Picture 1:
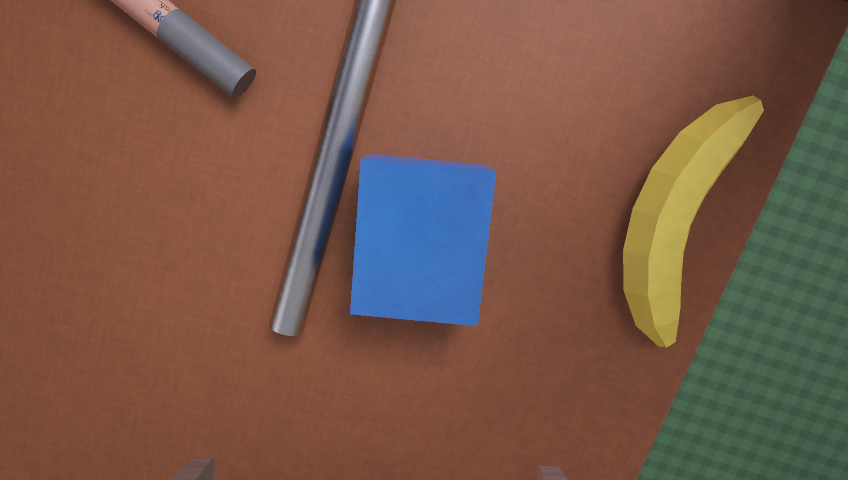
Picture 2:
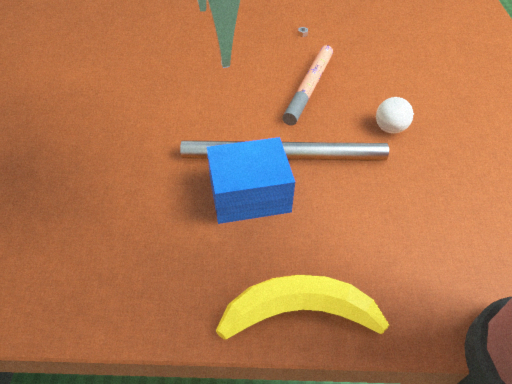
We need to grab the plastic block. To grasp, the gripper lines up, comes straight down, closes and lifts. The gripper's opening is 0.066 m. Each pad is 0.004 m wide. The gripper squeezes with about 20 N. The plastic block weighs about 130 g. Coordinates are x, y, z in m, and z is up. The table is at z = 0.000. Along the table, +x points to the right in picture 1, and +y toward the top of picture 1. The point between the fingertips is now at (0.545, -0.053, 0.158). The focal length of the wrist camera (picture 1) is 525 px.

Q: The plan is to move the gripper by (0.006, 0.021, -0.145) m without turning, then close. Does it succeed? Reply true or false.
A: true

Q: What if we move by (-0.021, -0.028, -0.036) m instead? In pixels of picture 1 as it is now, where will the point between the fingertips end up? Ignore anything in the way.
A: (316, 478)
